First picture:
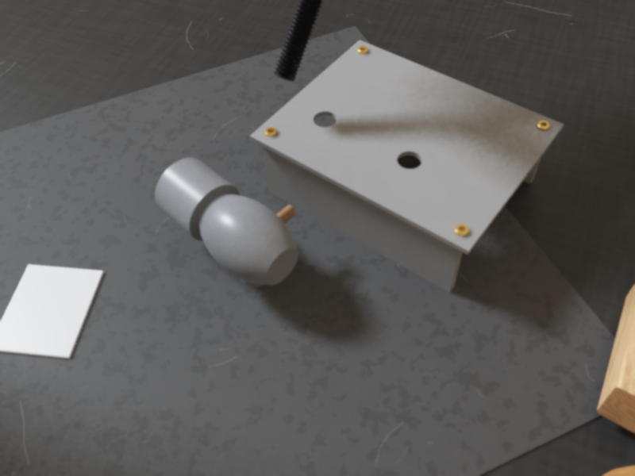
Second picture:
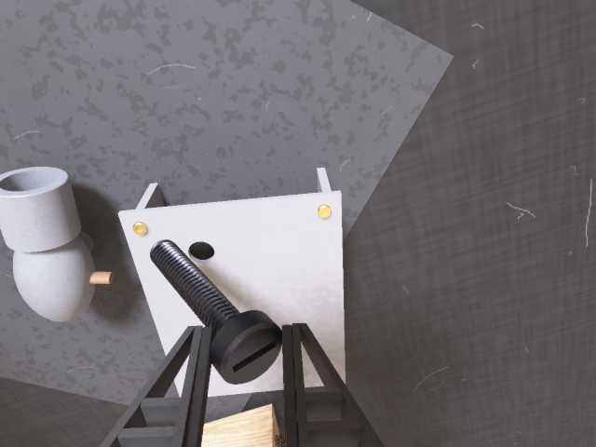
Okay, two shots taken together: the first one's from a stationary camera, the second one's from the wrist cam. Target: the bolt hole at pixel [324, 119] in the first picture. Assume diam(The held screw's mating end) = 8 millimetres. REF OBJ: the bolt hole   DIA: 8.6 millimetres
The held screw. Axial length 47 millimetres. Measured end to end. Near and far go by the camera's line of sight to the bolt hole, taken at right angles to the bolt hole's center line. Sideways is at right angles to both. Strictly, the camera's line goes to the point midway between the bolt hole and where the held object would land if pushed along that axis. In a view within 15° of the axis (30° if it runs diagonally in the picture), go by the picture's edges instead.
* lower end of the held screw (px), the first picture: [284, 77]
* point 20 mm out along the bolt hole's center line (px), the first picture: [323, 74]
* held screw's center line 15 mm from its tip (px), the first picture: [298, 35]
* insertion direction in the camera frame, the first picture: [0.04, 0.61, 0.79]
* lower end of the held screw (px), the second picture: [163, 251]
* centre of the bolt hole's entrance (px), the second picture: [201, 252]
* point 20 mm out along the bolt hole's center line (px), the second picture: [192, 291]
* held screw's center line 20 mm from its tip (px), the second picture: [195, 288]
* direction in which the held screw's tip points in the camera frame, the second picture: [-0.61, -0.42, 0.67]
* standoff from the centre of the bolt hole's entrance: 17 mm
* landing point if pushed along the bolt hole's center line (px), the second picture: [174, 220]
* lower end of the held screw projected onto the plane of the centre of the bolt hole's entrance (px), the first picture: [287, 114]

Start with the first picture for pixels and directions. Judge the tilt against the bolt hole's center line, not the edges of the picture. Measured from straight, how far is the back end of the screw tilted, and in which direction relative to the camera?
26°, away from the camera

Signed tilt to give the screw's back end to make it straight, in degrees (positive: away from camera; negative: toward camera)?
-26°

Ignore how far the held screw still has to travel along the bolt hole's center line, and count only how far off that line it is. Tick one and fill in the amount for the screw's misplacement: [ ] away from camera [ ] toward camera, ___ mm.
Away from camera, 4 mm

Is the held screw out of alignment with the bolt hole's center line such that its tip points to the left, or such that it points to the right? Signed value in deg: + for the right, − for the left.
-24
